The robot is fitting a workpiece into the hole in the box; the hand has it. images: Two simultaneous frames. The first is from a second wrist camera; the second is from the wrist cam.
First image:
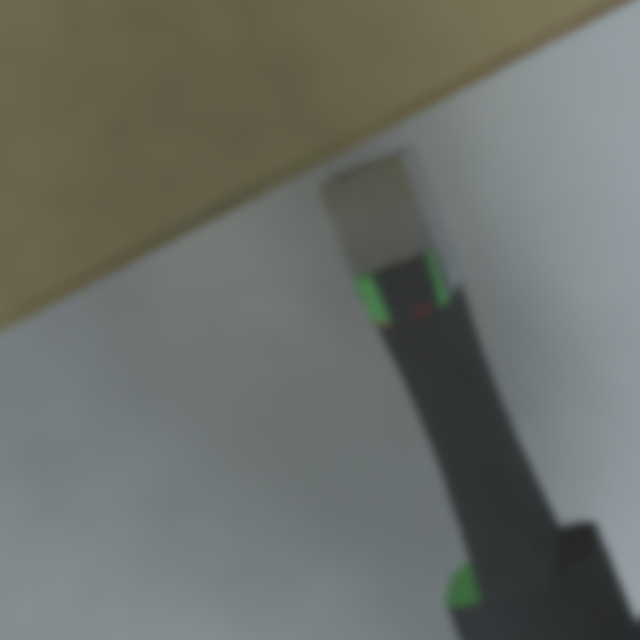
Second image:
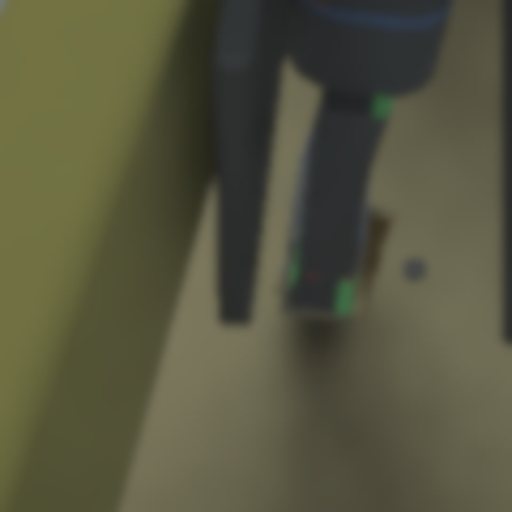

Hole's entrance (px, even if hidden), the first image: [344, 139]
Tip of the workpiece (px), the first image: [367, 164]
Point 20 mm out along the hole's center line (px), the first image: [483, 398]
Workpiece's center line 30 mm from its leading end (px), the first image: [529, 579]
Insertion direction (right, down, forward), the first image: [-0.45, -0.87, -0.17]
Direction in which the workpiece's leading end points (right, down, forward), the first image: [-0.34, -0.92, -0.16]
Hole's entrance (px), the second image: [336, 252]
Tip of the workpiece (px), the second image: [318, 273]
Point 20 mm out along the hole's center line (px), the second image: [336, 83]
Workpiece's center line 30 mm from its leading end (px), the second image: [365, 15]
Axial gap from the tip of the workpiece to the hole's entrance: 2 mm
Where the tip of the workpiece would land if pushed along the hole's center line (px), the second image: [319, 289]
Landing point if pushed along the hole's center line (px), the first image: [352, 136]
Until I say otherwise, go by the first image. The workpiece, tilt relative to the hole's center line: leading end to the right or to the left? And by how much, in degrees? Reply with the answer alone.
Right, 7°
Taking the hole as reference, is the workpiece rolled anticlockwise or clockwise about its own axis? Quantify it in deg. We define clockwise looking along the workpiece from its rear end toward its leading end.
Anticlockwise, 12°
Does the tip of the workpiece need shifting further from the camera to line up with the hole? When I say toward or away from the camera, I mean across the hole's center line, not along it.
Yes
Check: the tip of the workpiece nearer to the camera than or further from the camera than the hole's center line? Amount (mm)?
Nearer, 4 mm
